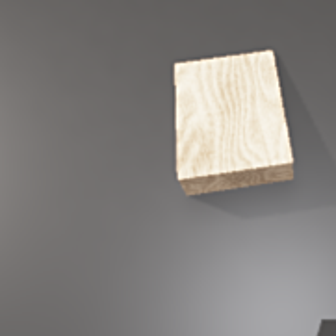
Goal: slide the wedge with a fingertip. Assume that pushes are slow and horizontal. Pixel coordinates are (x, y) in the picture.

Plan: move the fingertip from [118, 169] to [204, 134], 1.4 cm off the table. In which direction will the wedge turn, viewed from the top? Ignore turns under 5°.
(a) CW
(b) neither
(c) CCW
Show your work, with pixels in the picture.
In the picture, it goes mostly right.
The center of mass is at [232, 130]. Projected to the push's height, it's at [230, 123].
The push's line passes through the center of mass.
Pushing right, through the center of mass, slides it with almost no turn.
Answer: b
